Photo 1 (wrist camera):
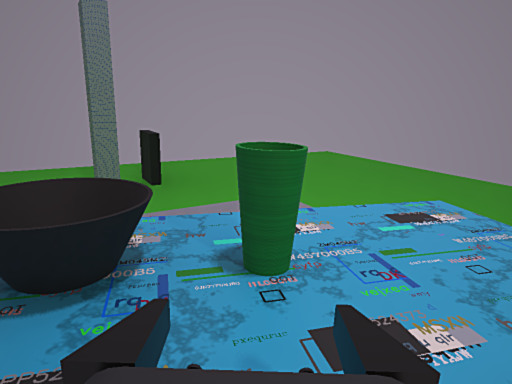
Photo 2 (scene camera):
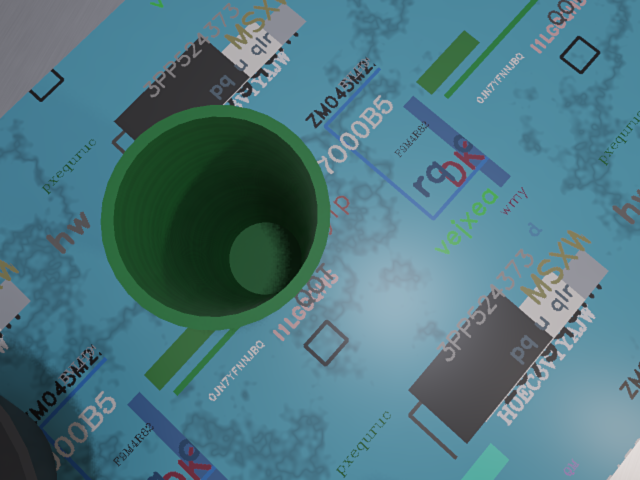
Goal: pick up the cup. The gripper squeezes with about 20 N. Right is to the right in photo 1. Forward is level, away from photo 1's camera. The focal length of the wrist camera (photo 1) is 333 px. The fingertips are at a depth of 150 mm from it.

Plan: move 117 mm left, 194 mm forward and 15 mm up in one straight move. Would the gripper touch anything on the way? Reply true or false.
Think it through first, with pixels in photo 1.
Path of the gripper's tip: (252, 315) to (137, 179)
Height above the table: 56 mm to 71 mm
After 117 mm, a finger hits the bowl at (112, 215).
Answer: true
